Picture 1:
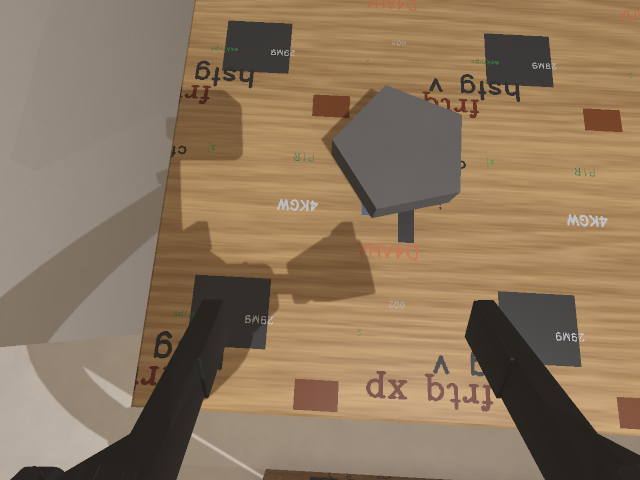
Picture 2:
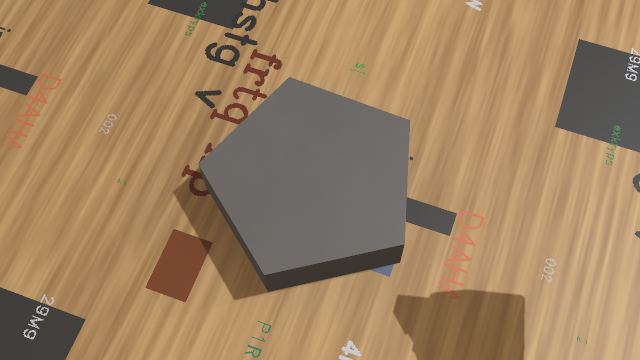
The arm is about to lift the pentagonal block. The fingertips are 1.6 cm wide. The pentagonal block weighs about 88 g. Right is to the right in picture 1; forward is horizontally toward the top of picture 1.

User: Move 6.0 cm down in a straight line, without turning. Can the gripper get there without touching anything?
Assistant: Yes
